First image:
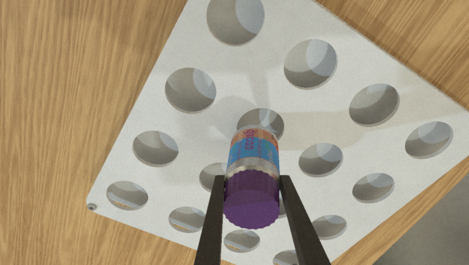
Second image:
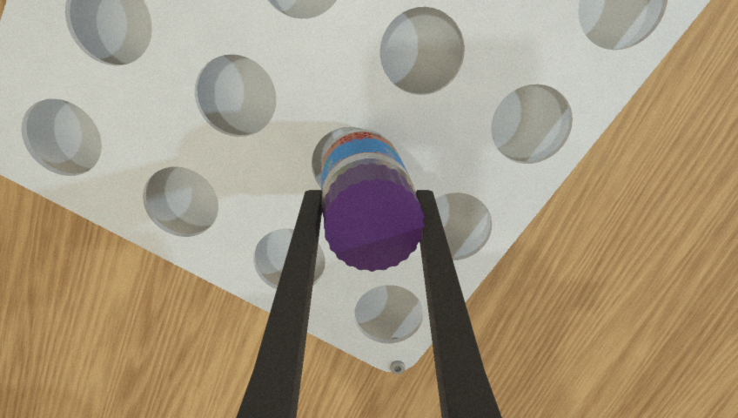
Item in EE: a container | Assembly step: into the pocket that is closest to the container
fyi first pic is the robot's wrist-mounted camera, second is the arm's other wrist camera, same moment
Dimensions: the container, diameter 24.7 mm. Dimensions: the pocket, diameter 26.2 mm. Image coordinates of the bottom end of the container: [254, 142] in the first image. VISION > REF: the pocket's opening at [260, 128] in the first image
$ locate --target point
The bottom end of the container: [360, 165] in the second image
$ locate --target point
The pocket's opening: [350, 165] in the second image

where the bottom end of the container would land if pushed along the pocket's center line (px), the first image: [253, 132]
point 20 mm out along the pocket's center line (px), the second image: [347, 184]
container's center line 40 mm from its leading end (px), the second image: [371, 213]
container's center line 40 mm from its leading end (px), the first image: [251, 196]
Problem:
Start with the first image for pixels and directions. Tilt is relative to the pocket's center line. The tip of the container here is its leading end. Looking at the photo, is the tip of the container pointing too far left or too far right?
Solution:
It's pointing too far right.
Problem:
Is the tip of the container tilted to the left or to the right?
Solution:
The tip is tilted to the right.
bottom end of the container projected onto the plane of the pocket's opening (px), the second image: [361, 157]
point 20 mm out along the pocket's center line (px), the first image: [263, 150]
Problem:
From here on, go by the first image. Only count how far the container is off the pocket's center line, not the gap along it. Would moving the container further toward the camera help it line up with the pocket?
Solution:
Yes
